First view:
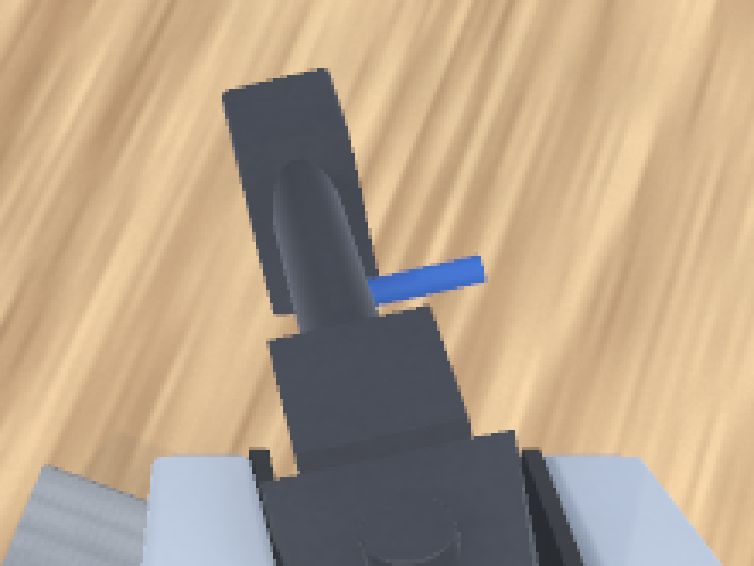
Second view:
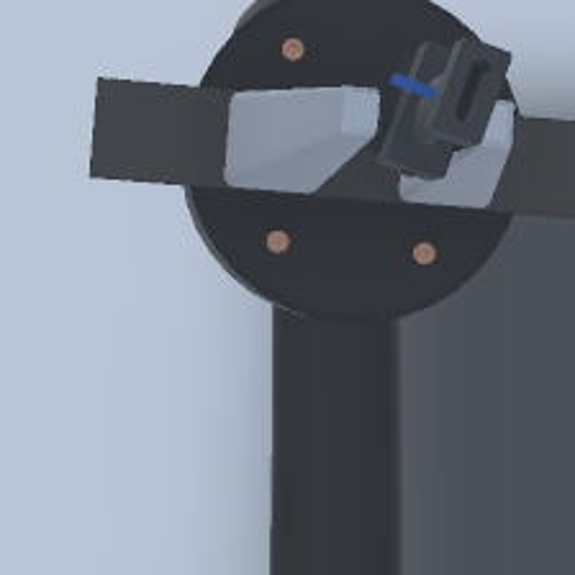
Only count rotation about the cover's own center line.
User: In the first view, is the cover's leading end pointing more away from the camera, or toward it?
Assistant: away

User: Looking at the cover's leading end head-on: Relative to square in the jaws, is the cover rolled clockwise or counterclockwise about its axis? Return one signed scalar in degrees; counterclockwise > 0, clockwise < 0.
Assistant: -16

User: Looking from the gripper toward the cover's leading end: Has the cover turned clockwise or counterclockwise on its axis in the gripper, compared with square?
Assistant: counterclockwise

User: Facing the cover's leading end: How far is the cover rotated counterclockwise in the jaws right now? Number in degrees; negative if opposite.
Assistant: -16
